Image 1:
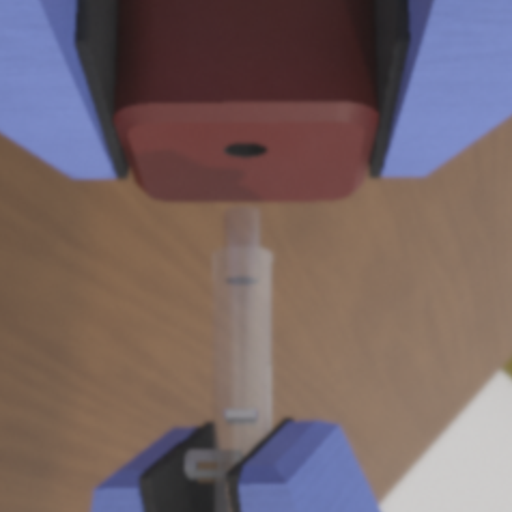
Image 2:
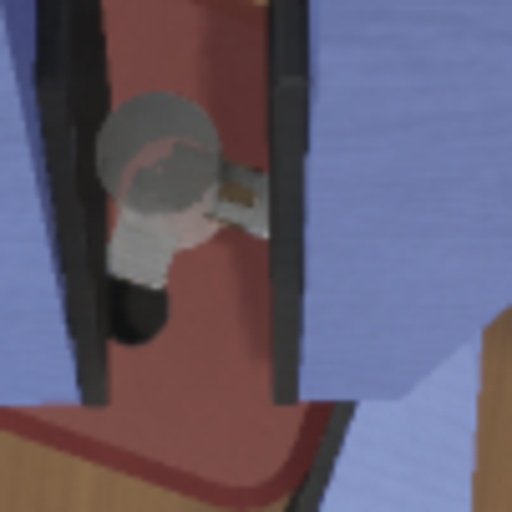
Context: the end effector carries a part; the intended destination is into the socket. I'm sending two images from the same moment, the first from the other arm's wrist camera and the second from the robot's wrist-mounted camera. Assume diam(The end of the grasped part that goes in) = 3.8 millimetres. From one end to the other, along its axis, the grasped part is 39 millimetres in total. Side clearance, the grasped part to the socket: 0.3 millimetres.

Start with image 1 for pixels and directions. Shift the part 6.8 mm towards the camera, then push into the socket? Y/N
Yes. It's already straight, so go ahead.
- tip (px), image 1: (242, 211)
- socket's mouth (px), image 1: (245, 150)
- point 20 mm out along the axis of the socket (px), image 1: (245, 340)
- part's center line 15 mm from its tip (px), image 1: (242, 348)
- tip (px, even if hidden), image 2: (176, 198)
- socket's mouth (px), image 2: (131, 307)
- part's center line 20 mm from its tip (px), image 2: (168, 178)
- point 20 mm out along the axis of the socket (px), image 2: (117, 303)
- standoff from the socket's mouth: 4.6 mm
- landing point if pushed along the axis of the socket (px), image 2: (177, 201)
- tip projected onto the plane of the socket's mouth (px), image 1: (242, 171)

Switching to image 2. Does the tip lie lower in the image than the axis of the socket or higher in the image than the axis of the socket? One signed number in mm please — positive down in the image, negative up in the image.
-6.2

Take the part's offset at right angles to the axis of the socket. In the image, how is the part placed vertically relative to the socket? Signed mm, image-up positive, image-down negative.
+6.2 mm
